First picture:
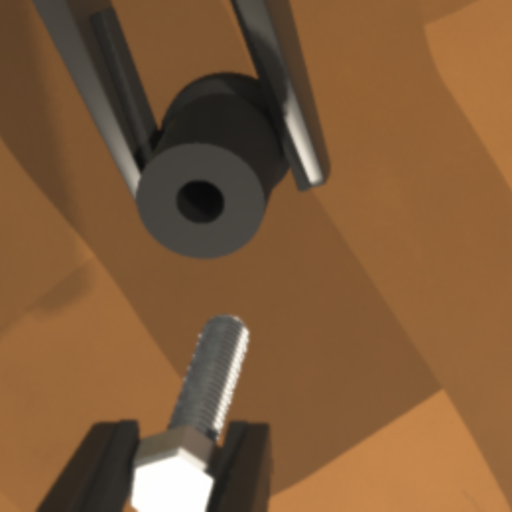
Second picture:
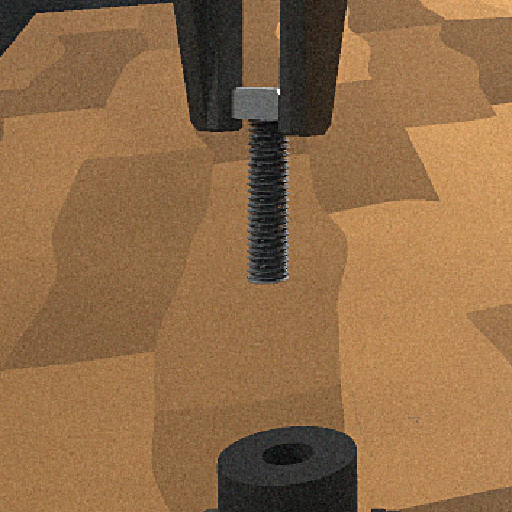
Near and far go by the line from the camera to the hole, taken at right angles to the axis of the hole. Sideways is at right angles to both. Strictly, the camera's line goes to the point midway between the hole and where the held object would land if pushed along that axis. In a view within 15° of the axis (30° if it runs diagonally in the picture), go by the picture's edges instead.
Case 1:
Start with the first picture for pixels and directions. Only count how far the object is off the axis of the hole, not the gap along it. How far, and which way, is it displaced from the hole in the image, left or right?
9.6 mm right
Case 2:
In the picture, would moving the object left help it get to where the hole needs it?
Yes
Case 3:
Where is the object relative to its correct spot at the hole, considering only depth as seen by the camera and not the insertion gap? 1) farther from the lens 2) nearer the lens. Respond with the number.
1
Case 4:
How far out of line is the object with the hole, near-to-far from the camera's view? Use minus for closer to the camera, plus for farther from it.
+3.2 mm
